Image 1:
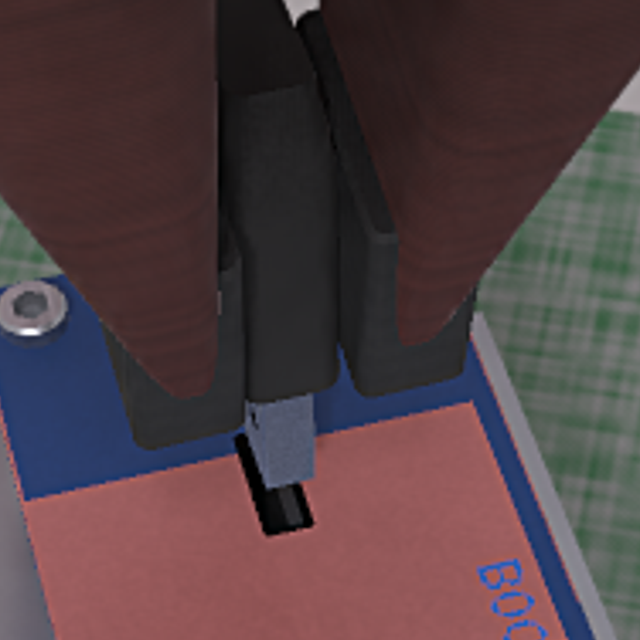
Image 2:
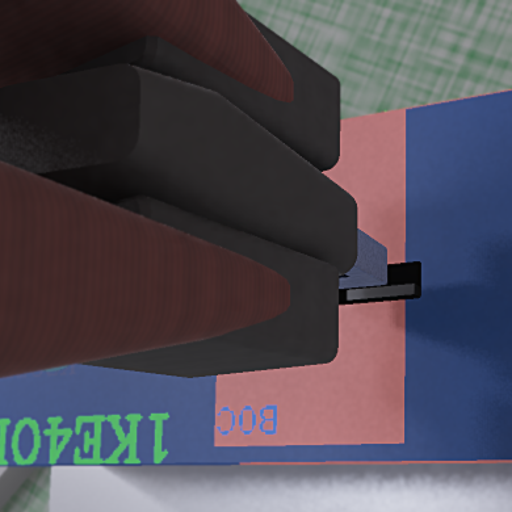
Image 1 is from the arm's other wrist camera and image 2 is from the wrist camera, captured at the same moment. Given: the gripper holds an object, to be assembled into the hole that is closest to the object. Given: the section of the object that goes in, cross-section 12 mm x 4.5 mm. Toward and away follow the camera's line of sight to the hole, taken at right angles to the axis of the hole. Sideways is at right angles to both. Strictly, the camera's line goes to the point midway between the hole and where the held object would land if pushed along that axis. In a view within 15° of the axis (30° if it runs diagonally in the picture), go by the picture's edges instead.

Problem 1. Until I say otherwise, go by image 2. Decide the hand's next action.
Tilt the object's tail end 3° further from the camera, pivoting on its tip. Shift the object 0.5 mm toward the top of the picture and 0.9 mm nearer to the camera. Then push it straight in.

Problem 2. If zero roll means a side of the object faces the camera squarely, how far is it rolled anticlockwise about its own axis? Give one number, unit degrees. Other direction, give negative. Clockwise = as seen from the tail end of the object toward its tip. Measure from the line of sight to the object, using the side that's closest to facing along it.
+30
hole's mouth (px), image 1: x=273, y=480
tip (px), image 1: x=273, y=436
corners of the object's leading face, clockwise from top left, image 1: x=231, y=394, x=280, y=383, x=316, y=480, x=266, y=491
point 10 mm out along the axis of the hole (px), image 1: x=269, y=405
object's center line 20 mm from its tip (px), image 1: x=262, y=253
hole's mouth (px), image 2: x=377, y=283
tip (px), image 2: x=341, y=270
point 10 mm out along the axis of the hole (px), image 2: x=335, y=263
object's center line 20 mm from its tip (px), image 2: x=237, y=215
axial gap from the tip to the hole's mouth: 7.1 mm
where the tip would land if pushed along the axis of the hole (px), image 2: x=370, y=284
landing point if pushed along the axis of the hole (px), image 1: x=276, y=488

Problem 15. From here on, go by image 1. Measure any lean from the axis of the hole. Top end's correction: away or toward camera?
toward
